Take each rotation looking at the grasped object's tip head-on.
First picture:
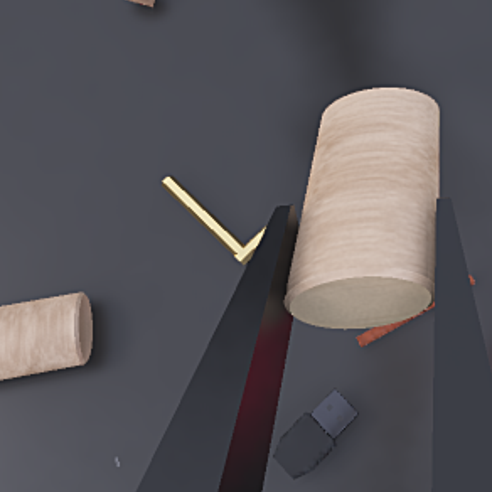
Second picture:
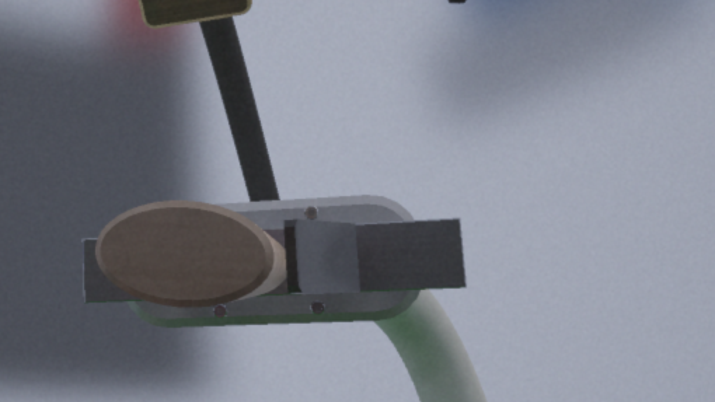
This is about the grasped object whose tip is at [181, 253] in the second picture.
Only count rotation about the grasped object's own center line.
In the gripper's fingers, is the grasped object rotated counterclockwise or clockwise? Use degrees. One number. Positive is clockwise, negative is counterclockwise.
6
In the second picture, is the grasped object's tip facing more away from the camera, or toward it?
Toward
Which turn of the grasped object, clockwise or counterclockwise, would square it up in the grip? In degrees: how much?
6° counterclockwise
